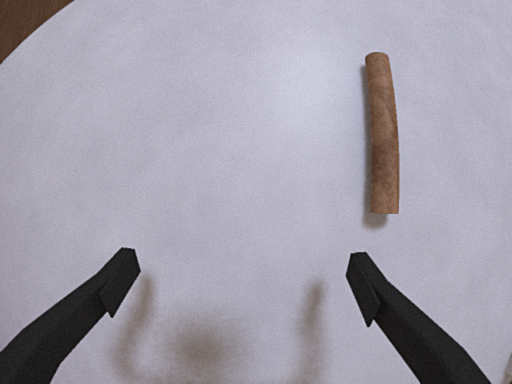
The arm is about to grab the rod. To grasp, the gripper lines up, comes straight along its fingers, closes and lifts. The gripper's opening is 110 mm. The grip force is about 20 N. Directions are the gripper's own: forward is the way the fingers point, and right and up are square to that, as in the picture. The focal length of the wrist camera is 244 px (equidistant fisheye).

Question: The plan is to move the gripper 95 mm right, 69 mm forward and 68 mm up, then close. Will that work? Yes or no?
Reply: Yes

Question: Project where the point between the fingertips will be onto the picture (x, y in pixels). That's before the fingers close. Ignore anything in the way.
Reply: (378, 122)
